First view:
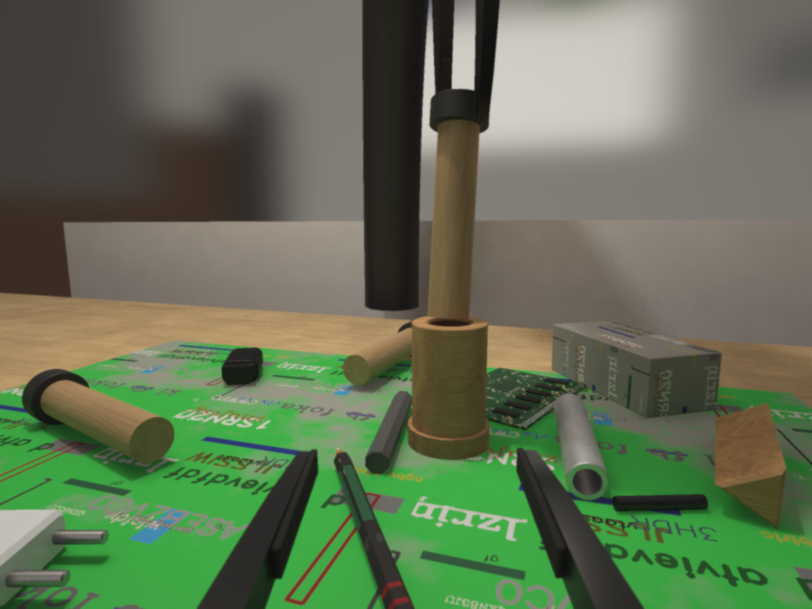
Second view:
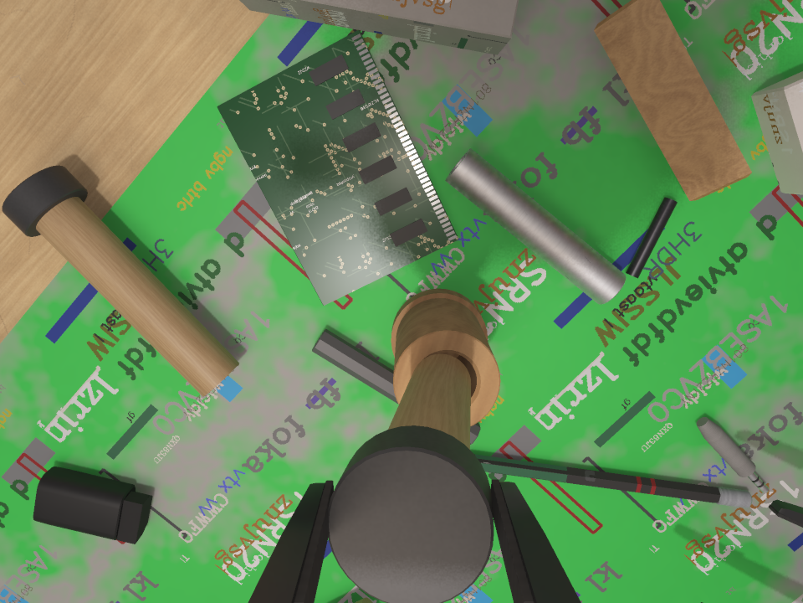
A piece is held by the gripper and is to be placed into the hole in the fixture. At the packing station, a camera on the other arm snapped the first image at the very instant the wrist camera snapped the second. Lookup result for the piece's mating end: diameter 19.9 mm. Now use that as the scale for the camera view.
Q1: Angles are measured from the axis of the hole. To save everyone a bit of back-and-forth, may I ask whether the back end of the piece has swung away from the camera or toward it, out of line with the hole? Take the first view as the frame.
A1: Away
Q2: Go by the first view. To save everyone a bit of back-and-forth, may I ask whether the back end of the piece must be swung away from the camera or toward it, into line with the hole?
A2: Toward
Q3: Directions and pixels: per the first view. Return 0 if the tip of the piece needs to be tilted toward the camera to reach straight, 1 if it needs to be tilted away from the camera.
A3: 1
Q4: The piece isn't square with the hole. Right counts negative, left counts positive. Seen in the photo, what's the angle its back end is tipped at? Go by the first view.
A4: -3°
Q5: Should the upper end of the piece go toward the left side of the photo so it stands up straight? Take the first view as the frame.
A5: Yes
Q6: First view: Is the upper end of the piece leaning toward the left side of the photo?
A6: No
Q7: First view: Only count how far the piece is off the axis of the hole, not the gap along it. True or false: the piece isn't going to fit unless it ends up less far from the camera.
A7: True
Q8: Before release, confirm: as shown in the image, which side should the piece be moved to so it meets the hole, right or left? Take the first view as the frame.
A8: Right
